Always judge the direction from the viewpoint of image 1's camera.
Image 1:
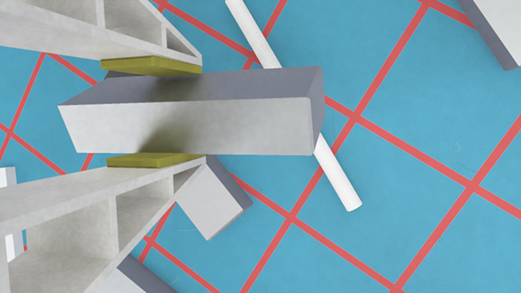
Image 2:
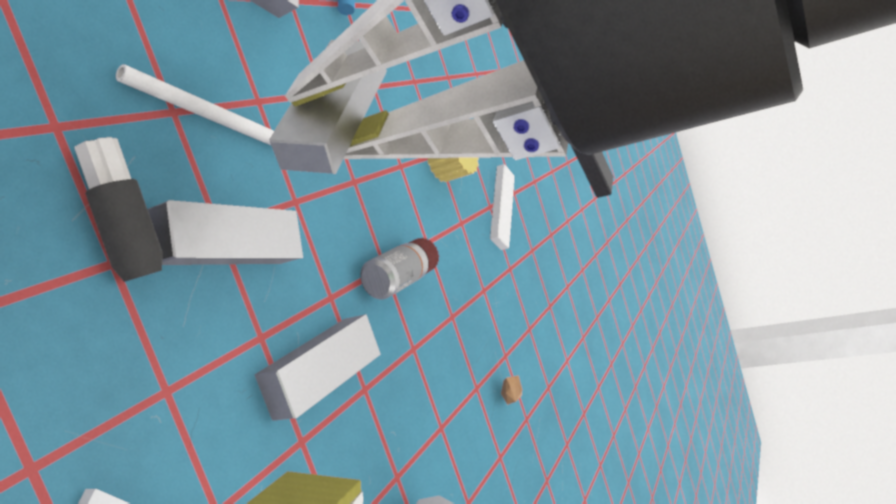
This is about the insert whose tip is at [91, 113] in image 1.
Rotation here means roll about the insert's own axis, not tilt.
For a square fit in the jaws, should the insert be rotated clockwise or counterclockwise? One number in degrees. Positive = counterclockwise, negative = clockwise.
-23.4
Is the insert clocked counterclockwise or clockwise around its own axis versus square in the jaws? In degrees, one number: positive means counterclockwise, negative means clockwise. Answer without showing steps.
23.4
